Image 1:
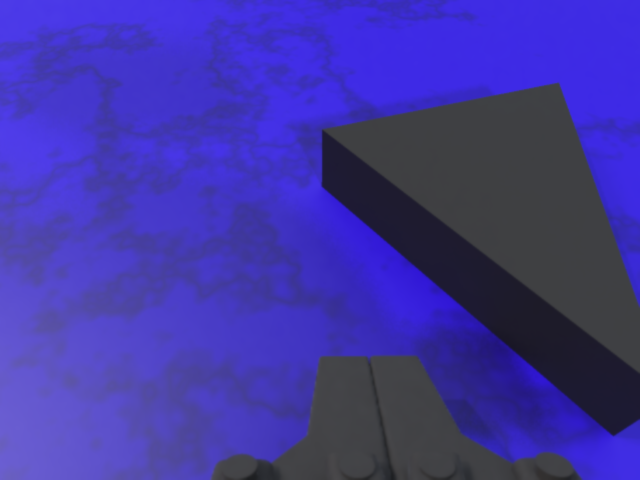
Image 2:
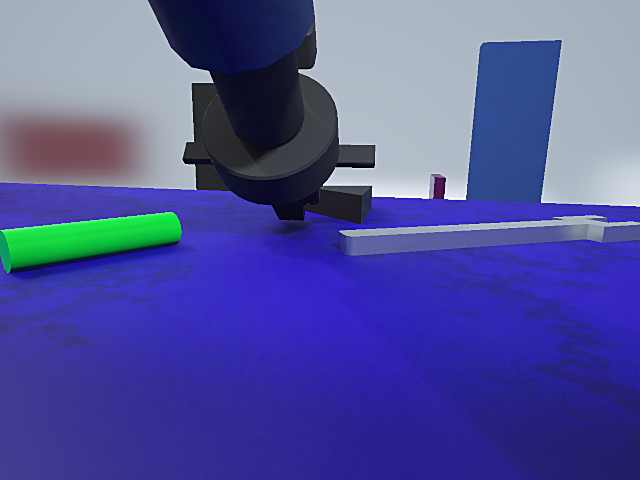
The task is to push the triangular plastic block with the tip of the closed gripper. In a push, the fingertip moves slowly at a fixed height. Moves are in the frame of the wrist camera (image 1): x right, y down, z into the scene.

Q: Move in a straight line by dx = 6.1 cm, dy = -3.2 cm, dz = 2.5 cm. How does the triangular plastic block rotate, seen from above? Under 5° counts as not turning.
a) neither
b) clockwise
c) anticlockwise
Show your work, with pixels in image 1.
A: The push goes from (367, 403) to (594, 245).
In image 1, it goes mostly right.
The center of mass is at (487, 204).
The push's line passes below the center of mass.
Pushing right, below the center of mass, turns it counterclockwise.
Answer: c
